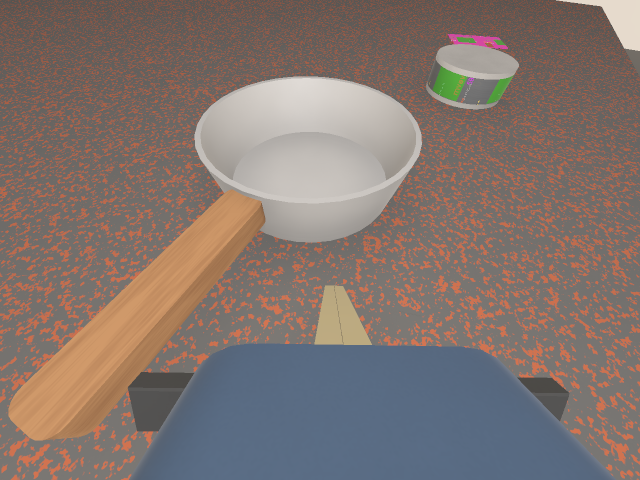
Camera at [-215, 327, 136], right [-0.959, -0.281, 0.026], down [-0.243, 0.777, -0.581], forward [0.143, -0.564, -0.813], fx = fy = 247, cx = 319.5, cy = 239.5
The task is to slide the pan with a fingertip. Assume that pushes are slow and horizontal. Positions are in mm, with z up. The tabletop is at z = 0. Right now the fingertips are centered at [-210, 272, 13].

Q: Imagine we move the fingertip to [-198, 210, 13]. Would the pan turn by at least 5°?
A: Yes

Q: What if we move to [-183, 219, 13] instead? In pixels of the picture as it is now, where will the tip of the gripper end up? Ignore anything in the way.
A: [314, 209]

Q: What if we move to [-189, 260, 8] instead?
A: [303, 266]

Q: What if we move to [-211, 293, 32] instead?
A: [327, 318]
